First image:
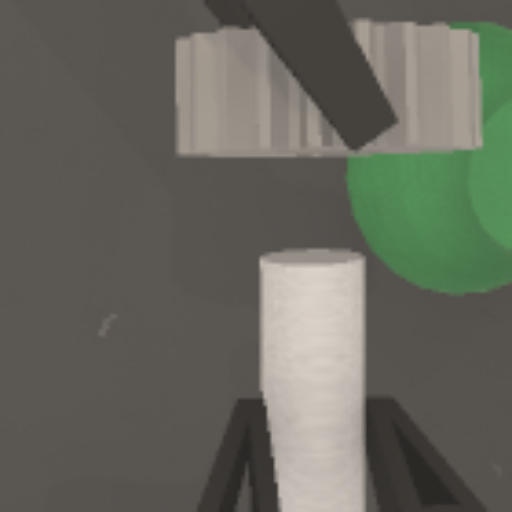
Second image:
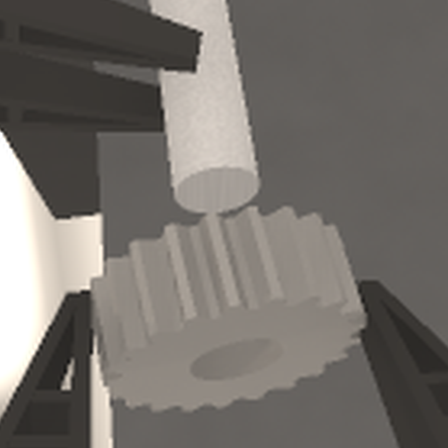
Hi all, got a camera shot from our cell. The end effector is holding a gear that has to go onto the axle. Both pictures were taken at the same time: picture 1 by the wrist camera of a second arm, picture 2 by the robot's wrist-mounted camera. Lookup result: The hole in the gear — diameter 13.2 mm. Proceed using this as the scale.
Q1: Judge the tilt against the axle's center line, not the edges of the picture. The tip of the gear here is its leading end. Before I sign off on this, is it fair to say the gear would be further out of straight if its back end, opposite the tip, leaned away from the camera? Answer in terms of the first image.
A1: Yes
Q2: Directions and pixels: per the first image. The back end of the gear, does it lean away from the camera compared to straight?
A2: Yes
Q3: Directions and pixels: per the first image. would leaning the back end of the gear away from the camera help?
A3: no
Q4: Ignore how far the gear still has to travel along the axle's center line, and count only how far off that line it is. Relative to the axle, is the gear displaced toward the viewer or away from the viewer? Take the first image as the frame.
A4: Toward the viewer
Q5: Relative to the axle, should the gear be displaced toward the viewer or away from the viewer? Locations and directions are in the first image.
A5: Away from the viewer
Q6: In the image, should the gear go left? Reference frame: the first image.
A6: Yes
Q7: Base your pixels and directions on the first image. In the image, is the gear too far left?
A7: No
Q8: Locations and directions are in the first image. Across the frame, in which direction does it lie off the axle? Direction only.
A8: right
